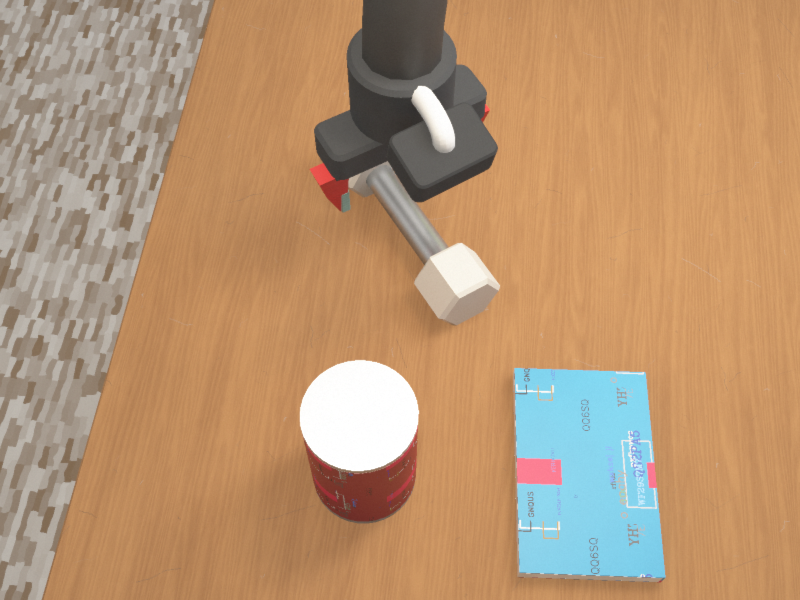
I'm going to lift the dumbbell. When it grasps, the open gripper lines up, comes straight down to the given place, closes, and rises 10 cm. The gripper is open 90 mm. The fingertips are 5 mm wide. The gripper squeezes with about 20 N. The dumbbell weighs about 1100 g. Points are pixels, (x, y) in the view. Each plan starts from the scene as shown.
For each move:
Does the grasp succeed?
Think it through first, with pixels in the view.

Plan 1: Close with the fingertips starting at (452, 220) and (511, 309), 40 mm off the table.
Way in: clear.
The fingers overlap it by 4 mm from their tips.
They meet a corner or a slope.
That's too steep for friction to hold.
Answer: No

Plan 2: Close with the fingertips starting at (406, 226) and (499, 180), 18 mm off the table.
Way in: a finger hits the dumbbell at (408, 217).
Answer: No

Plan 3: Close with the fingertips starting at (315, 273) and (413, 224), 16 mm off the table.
Way in: a finger hits the dumbbell at (412, 208).
Answer: No
